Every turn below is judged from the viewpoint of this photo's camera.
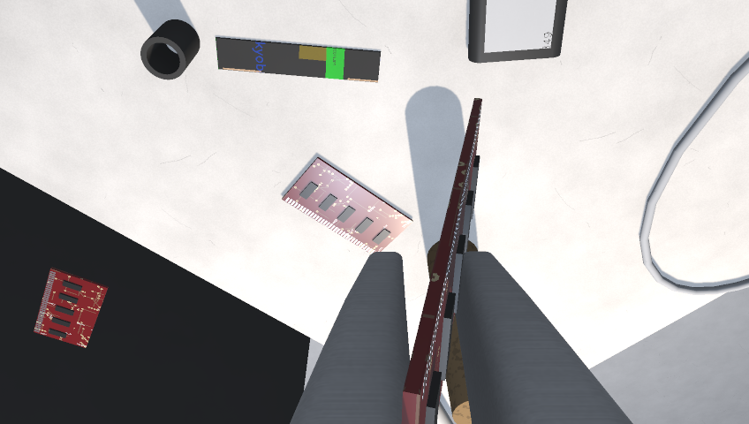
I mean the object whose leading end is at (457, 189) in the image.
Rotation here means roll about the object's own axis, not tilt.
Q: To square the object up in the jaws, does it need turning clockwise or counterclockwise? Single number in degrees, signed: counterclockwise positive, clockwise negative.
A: +14
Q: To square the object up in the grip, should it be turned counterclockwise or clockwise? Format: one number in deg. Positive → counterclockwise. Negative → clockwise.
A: +14
